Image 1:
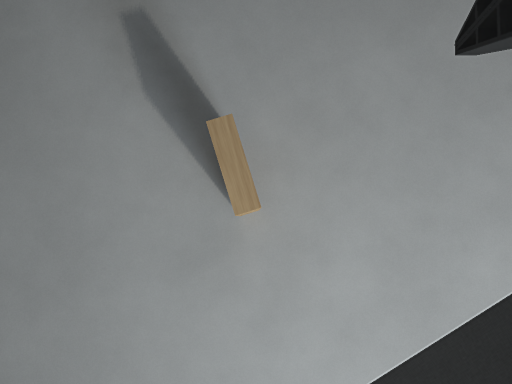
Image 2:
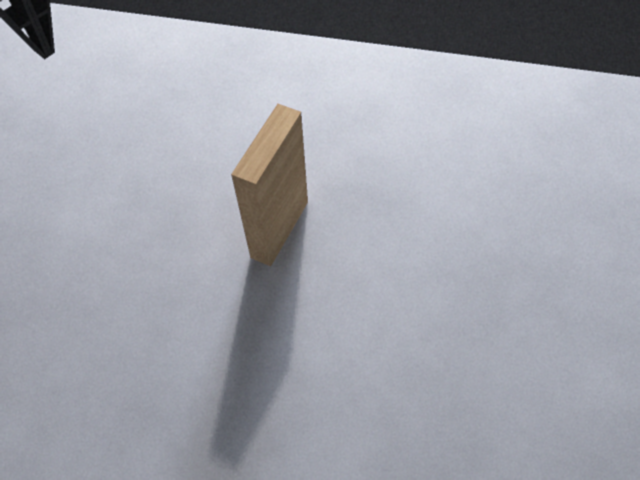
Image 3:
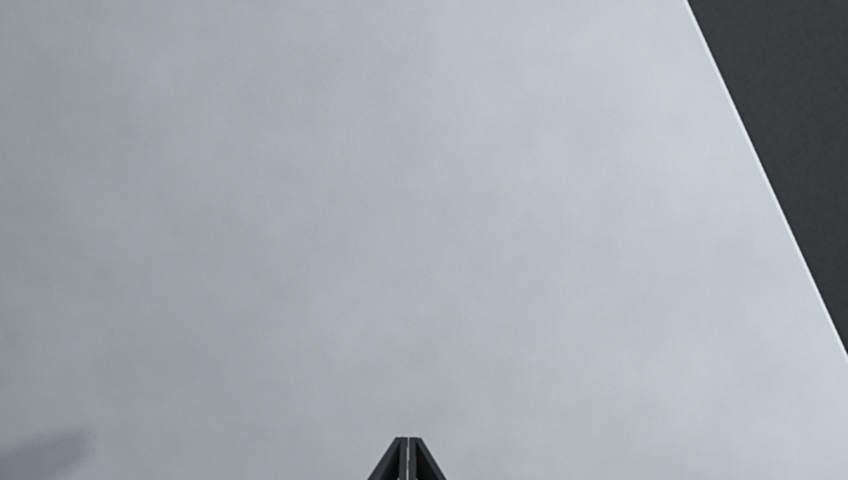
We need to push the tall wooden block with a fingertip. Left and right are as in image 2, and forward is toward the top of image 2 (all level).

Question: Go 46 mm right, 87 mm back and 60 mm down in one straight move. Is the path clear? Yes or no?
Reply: Yes
